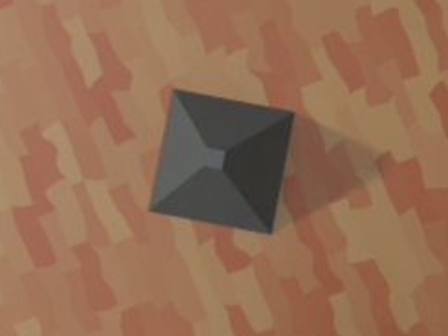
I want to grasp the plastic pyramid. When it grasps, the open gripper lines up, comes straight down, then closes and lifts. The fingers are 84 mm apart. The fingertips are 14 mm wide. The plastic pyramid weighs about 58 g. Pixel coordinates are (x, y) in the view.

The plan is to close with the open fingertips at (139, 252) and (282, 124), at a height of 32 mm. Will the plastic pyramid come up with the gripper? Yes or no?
No
